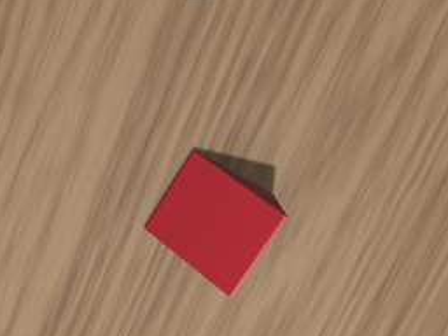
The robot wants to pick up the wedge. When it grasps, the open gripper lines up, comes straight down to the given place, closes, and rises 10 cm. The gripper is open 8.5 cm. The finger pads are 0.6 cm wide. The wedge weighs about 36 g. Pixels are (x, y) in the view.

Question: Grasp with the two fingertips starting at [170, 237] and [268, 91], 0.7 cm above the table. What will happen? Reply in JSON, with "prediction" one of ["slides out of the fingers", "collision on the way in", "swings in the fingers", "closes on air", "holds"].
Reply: {"prediction": "collision on the way in"}
